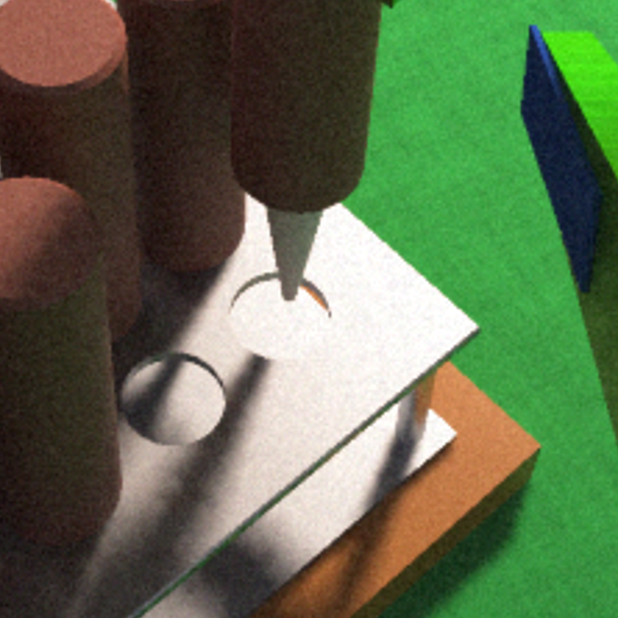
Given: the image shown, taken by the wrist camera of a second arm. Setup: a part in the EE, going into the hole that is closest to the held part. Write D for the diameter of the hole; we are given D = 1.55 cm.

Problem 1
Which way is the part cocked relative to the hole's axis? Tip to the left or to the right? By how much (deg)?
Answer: 0°
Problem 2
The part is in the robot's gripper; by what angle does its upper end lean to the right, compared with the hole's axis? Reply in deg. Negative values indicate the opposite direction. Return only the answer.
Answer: 0
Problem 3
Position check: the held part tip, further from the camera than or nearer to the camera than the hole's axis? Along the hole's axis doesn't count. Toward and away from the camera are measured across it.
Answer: Further
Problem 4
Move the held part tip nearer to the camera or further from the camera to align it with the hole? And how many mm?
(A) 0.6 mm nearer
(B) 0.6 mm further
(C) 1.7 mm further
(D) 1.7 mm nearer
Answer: D
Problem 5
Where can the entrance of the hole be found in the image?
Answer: [280, 314]
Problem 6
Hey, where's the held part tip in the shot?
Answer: [289, 296]
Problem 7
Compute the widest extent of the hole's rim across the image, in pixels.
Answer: 101
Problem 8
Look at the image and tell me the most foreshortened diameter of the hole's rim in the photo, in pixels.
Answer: 87
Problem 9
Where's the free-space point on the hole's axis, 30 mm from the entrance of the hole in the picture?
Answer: [286, 202]
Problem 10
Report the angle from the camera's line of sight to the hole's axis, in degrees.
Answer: 31
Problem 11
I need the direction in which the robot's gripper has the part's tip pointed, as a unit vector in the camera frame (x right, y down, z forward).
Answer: [0.02, 0.65, 0.76]
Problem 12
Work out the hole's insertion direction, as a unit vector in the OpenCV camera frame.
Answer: [0.02, 0.65, 0.76]
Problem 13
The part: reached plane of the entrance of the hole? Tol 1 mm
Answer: No
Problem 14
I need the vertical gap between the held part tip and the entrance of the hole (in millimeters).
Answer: 2.7
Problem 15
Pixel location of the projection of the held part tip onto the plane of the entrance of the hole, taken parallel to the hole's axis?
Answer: [288, 305]
